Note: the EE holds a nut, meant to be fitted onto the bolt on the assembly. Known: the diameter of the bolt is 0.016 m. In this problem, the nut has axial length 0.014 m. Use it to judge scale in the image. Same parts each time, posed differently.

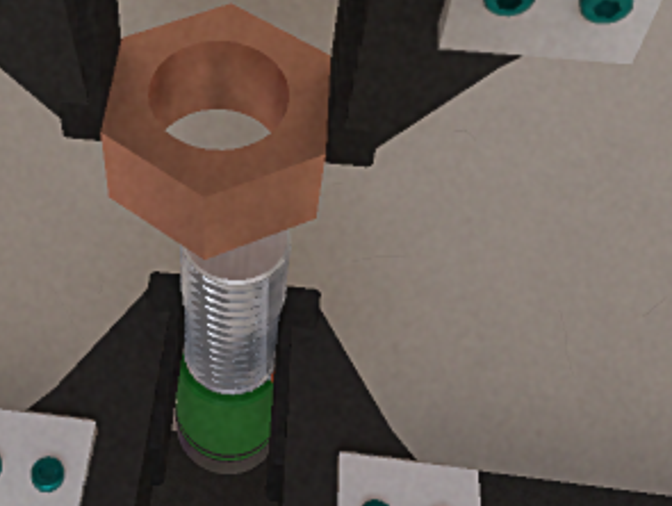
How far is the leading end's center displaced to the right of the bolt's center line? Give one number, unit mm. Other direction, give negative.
-3
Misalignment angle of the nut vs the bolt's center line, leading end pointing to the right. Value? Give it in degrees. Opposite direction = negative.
0
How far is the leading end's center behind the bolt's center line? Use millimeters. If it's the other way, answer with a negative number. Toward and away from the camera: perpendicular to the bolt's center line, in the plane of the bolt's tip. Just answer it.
0
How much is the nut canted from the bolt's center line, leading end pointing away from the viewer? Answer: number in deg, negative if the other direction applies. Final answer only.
0

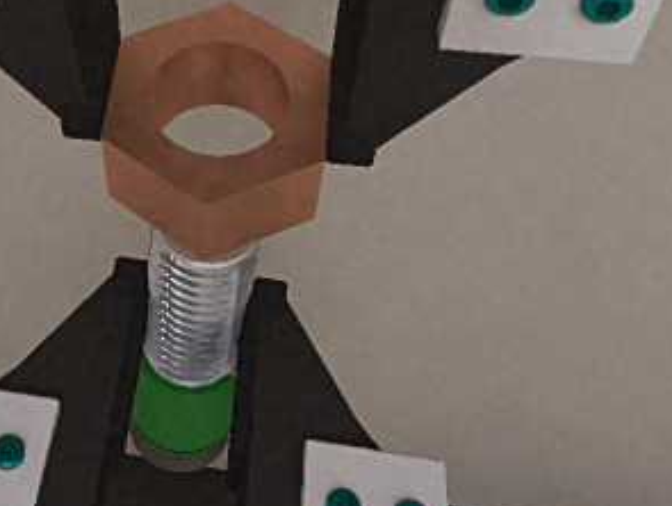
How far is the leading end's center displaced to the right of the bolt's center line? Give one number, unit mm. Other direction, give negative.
0
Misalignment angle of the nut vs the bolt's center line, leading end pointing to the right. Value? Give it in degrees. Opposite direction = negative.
+3
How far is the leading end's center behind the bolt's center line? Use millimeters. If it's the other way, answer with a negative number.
0
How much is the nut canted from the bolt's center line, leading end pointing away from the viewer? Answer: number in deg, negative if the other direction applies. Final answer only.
+6

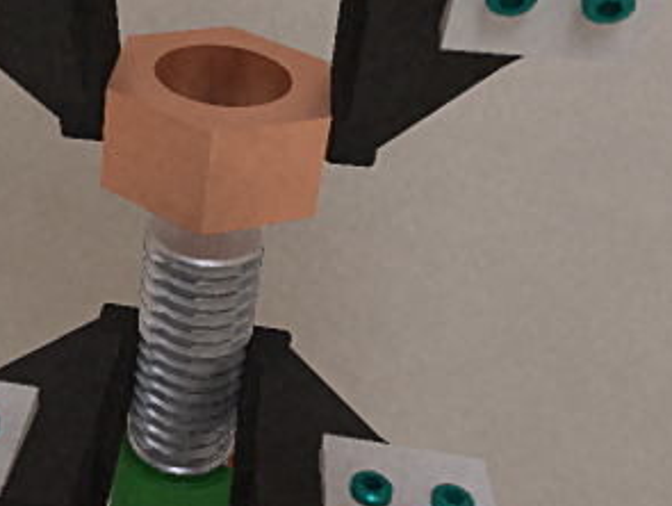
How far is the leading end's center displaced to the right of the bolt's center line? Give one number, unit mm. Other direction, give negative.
0
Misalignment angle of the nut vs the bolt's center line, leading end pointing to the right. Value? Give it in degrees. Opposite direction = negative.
0
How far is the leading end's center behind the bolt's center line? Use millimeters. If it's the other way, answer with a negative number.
0
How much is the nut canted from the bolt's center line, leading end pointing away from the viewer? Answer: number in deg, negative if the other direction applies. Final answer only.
0

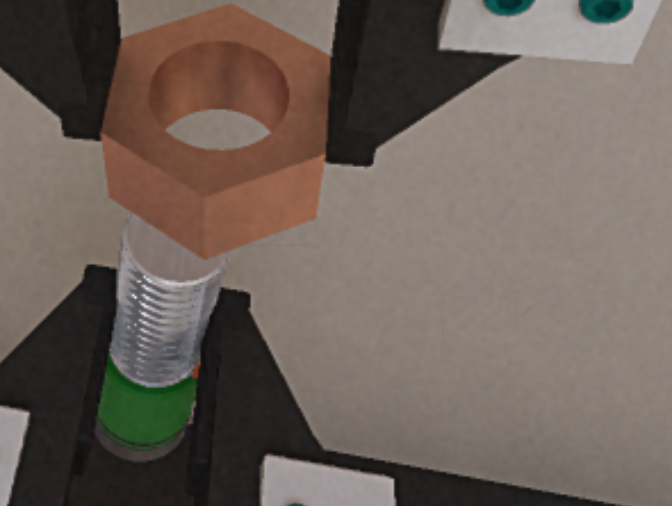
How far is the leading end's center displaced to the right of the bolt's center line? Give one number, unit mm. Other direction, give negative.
+3
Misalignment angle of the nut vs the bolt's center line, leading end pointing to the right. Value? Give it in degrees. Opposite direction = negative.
+8

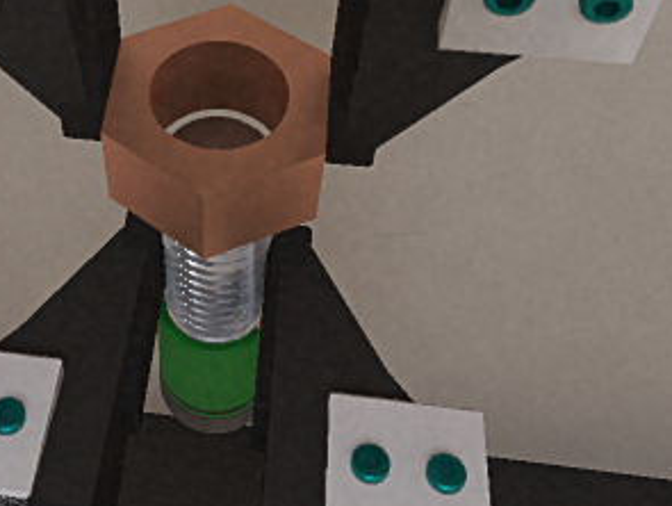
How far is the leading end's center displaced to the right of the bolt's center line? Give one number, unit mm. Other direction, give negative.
0
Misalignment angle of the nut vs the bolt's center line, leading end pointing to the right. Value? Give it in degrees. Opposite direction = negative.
0
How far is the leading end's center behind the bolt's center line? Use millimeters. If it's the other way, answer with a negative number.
0
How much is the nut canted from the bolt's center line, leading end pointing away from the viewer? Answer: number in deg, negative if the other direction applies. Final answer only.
0

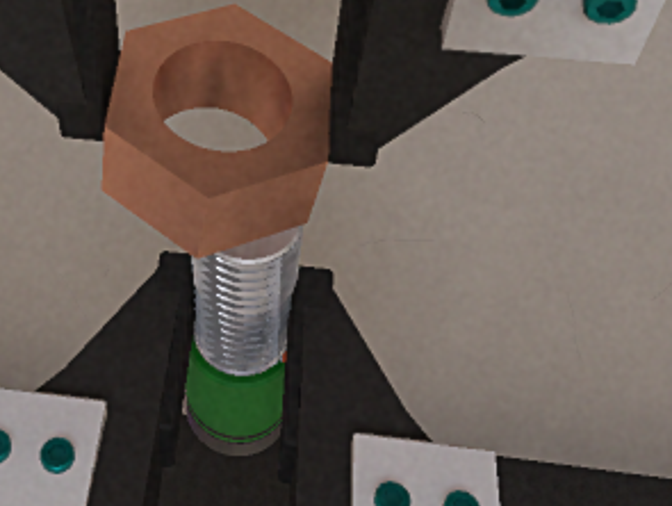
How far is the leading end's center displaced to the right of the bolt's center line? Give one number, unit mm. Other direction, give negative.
-5
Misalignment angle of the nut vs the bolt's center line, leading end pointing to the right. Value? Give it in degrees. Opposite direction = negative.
-6
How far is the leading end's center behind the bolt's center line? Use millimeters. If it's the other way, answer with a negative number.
-1
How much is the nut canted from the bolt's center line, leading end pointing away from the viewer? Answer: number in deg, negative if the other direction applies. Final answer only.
0

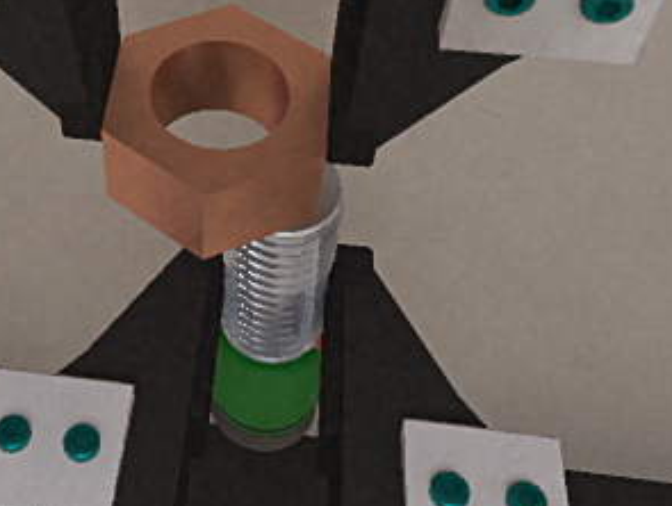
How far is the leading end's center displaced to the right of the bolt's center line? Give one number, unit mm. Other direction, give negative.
-9
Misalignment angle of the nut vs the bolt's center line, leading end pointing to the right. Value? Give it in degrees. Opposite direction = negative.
-1
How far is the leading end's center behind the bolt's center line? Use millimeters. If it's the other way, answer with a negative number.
+1
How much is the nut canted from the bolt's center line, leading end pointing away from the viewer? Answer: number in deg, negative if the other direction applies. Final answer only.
-1

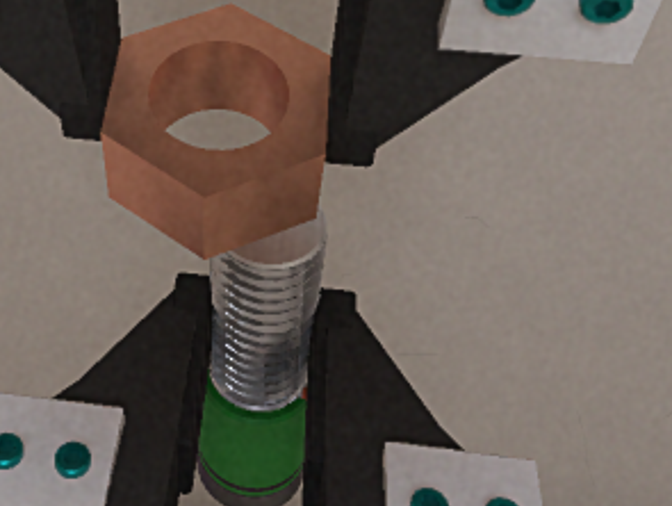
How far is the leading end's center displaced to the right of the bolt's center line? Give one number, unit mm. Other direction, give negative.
-7
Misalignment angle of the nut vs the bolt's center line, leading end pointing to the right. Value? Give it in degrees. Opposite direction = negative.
0
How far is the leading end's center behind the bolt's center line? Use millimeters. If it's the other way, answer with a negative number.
0
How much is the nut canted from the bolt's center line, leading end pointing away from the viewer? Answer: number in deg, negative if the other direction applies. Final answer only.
+7
